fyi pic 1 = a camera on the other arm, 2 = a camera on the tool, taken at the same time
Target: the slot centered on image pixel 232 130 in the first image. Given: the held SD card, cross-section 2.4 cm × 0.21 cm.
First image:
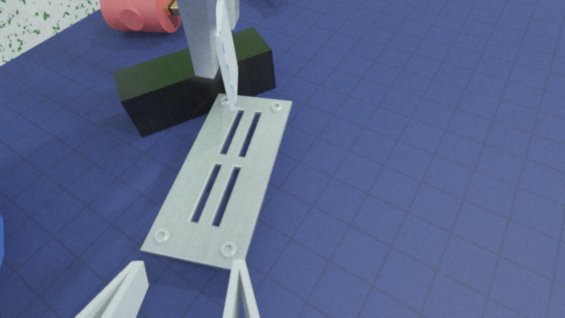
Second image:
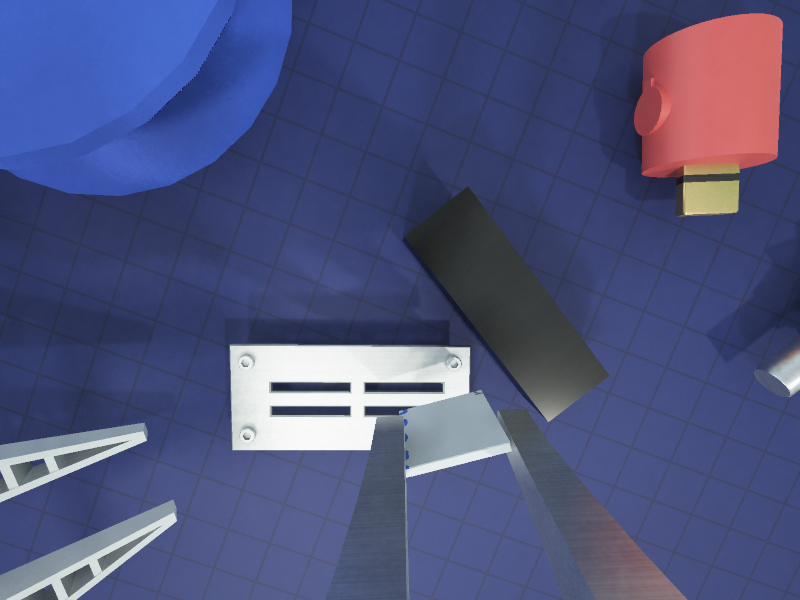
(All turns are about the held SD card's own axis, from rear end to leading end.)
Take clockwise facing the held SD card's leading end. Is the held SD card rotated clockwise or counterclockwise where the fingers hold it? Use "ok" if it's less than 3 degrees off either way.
clockwise
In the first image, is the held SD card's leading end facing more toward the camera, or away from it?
away
